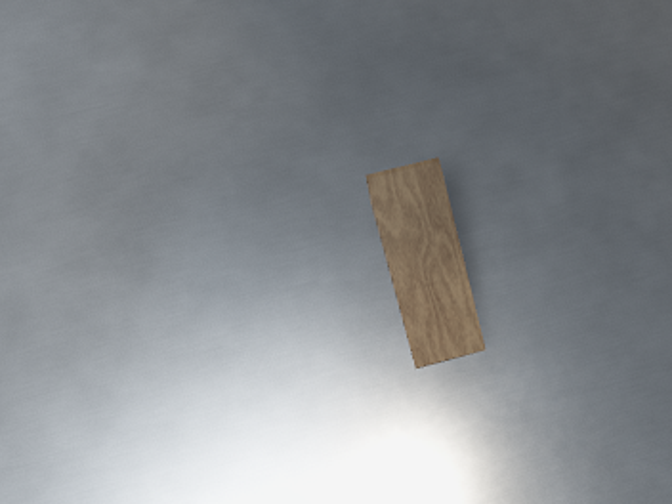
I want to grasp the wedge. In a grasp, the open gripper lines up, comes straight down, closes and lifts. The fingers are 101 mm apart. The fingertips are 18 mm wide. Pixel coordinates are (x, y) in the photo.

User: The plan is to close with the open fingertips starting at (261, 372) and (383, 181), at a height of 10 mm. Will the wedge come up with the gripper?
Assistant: No
